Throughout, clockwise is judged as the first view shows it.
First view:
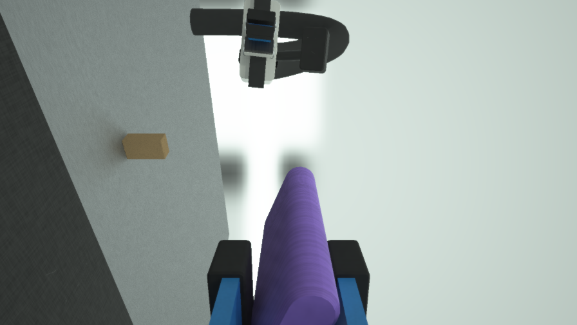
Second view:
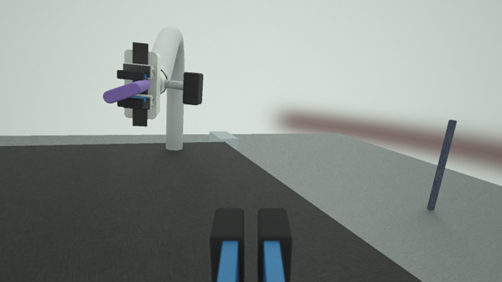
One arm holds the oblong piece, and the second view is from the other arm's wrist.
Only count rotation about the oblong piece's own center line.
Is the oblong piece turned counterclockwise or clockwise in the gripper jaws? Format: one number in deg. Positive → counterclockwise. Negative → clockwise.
-24
